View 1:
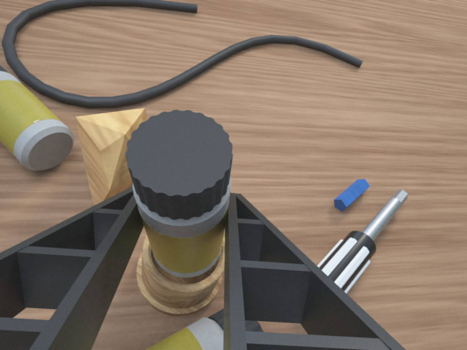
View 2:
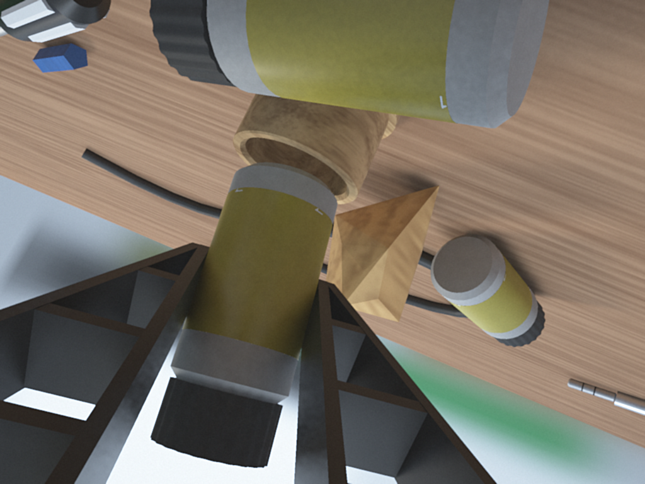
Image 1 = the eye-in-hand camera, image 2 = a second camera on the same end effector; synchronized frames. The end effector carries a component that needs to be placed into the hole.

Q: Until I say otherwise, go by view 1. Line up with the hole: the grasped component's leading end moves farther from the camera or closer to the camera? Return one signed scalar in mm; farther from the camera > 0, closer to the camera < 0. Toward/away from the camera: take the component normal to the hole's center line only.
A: 0.1

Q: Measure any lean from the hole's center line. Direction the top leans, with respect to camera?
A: Toward the camera.

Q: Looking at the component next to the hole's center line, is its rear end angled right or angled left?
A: left

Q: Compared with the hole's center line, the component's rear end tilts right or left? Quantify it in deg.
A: left, 7 degrees
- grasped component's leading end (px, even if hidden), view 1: (187, 245)
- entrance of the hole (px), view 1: (186, 249)
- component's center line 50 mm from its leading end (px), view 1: (182, 174)
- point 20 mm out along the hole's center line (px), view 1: (193, 224)
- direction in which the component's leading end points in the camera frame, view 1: [-0.08, 0.52, 0.85]
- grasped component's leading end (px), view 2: (287, 185)
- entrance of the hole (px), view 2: (294, 171)
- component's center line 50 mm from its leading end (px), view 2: (225, 396)
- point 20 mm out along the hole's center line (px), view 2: (260, 245)
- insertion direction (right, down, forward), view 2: [0.39, -0.89, 0.23]
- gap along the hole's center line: 3.9 mm
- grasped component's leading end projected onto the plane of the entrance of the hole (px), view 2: (294, 171)
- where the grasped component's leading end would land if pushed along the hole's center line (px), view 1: (186, 249)
